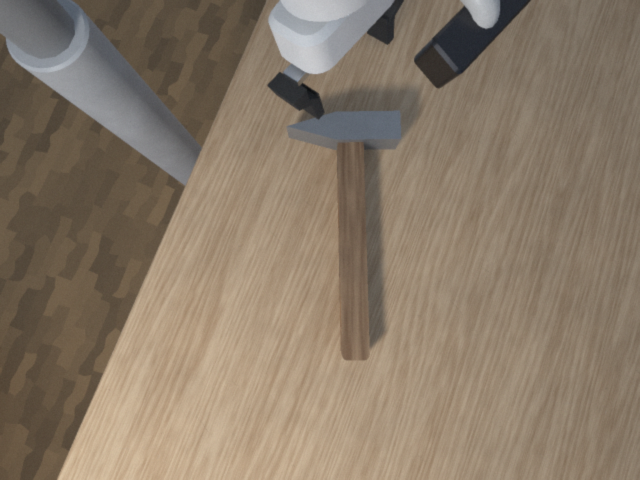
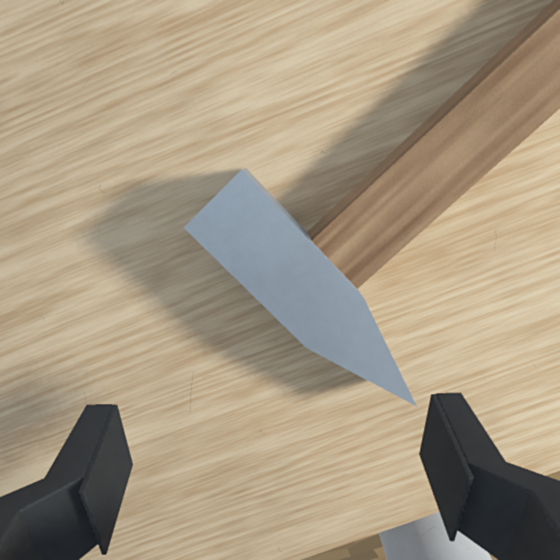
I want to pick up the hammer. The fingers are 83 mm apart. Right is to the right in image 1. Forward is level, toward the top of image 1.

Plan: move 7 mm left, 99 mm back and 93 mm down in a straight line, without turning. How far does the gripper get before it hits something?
About 73 mm
